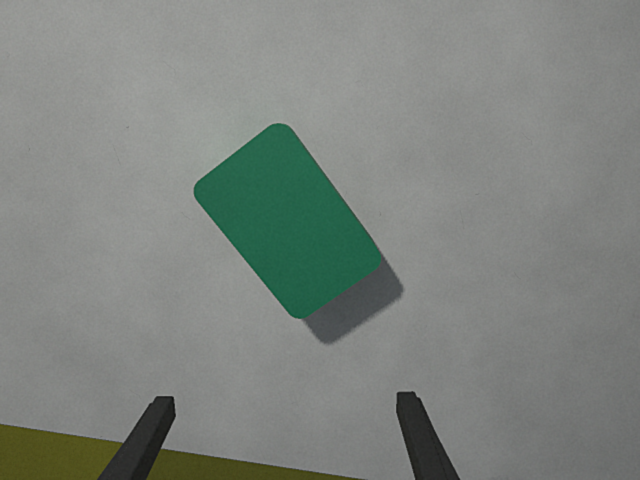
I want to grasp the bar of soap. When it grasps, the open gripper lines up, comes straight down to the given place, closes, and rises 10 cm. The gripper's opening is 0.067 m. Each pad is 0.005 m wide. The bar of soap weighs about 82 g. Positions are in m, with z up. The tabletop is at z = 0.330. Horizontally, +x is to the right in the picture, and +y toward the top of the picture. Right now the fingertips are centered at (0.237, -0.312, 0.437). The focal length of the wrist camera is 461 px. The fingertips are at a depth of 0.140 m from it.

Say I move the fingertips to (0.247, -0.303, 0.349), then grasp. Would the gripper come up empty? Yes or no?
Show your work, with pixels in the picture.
Open fingertips: (247, 283) and (386, 281)
Their height above the table: 0.019 m
Way in: clear.
The fingers overlap it by 0.005 m from their tips.
They meet a corner or a slope.
That's too steep for friction to hold.
Answer: Yes

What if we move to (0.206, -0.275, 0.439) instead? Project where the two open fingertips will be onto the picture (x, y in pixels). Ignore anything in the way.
(50, 296) and (292, 292)

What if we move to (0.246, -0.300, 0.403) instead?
(225, 323) and (407, 319)

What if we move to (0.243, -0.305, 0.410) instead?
(213, 346) and (401, 343)

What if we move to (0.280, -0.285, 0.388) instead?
(317, 270) and (487, 267)

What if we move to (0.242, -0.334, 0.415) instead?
(211, 424) and (396, 420)

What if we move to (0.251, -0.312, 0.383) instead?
(248, 329) and (408, 326)

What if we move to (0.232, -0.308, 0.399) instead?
(190, 339) and (366, 336)
